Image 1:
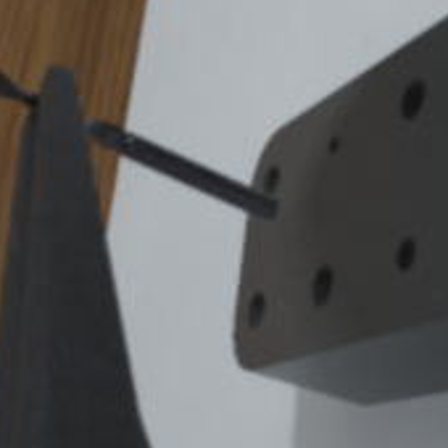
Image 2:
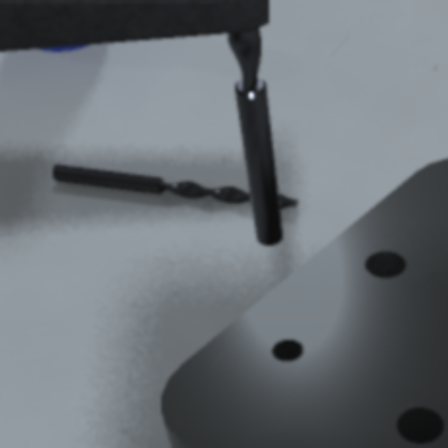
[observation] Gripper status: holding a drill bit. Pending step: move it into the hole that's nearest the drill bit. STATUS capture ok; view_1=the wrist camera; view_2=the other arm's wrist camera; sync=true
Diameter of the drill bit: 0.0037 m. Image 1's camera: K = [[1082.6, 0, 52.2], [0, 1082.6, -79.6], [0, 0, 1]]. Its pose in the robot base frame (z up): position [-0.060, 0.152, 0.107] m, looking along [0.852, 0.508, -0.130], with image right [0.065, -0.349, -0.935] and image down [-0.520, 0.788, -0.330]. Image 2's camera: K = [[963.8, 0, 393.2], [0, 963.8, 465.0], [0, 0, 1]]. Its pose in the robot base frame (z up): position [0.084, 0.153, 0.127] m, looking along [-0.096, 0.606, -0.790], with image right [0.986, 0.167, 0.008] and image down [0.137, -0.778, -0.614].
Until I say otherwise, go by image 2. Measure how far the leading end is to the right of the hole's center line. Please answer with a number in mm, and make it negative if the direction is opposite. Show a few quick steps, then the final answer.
Leading end at (270, 238), hole at (287, 350)
Gap along the axis ≈ 21.6 mm
Pushed straight in, it lands at (283, 352)
Its miss has a component of 4.7 px left
Scale that way ≈ 6.64 px/mm
Offset = 4.7 / 6.64 = 0.7 mm
Answer: -0.7
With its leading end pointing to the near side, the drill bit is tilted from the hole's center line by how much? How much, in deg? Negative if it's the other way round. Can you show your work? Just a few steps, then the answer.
If it were straight, the drill bit would be seen about 51° from end-on
It's seen about 45° from end-on
Its back end leans 51 - 45 = 6° to the near side, so its leading end points to the far side
Answer: -6
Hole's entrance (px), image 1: (406, 254)
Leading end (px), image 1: (272, 210)
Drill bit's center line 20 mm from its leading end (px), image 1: (148, 154)
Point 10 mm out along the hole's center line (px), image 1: (343, 234)
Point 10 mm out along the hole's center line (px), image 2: (282, 301)
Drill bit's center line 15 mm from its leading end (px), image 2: (258, 148)
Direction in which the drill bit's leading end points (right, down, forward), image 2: [-0.02, 0.52, 0.86]
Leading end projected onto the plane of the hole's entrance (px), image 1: (408, 255)
